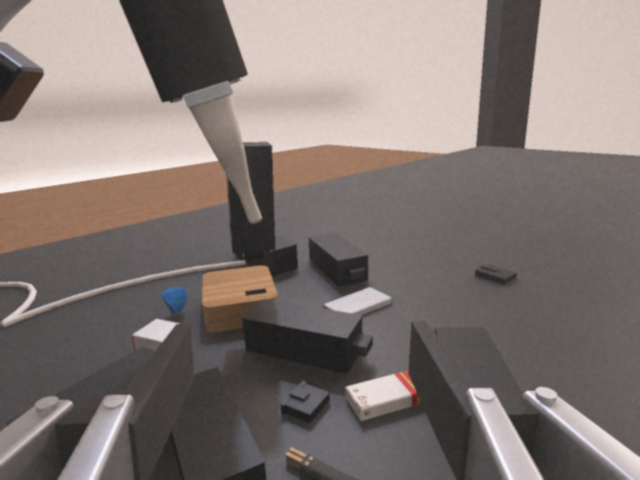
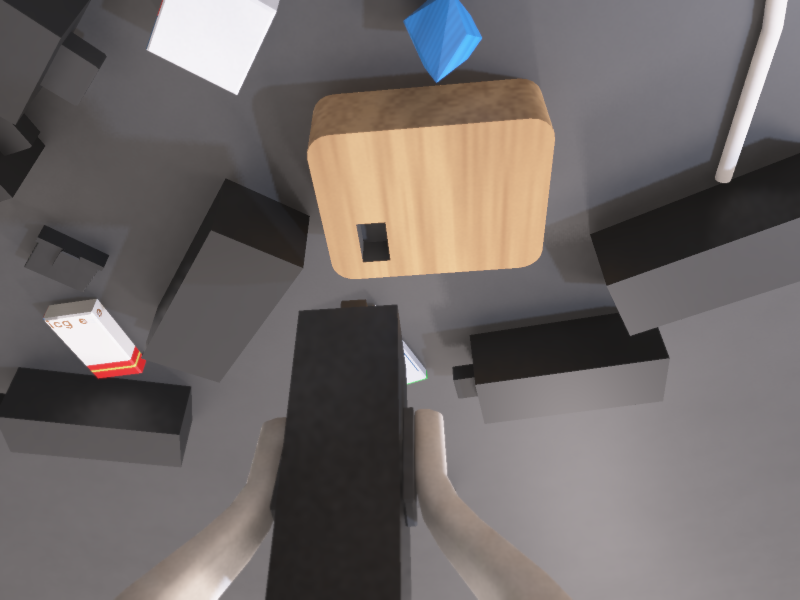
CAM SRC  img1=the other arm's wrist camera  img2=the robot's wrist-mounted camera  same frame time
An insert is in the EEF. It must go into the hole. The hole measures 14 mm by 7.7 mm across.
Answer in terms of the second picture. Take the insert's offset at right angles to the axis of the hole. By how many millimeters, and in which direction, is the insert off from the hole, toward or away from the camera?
0.6 mm away from the camera
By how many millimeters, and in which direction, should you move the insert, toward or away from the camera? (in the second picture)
0.6 mm toward the camera
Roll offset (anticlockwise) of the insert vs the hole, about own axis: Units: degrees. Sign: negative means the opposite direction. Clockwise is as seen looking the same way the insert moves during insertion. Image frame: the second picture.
0
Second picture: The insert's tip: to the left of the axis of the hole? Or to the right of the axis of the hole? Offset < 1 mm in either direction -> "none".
Left
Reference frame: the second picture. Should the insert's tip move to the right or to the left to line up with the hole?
Right
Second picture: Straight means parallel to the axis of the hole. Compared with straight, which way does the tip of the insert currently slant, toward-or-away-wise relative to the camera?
Toward the camera
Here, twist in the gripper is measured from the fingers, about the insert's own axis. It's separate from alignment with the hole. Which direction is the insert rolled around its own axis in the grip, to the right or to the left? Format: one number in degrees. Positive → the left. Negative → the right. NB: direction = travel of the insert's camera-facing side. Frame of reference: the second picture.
0
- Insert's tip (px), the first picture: x=253, y=258
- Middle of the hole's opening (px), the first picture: x=255, y=292
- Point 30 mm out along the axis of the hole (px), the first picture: x=251, y=249
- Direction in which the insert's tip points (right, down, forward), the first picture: [0.00, 0.95, 0.32]
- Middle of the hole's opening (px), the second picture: x=373, y=242
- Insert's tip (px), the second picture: x=357, y=315
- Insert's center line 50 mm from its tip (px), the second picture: x=348, y=519
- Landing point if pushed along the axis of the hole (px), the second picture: x=360, y=244
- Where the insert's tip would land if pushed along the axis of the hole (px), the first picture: x=256, y=294
